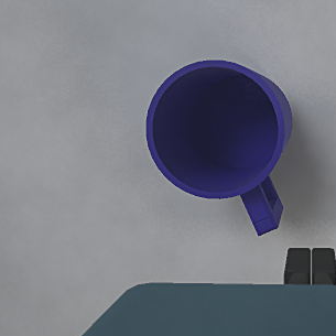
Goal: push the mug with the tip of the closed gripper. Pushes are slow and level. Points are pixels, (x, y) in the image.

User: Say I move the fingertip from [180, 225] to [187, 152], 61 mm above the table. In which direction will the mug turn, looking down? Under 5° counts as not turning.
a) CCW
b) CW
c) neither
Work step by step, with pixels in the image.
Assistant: In the image, it goes mostly up.
The center of mass is at [236, 133]. Projected to the push's height, it's at [226, 138].
The push's line passes left of the center of mass.
Pushing up, left of the center of mass, turns it clockwise.
Answer: b
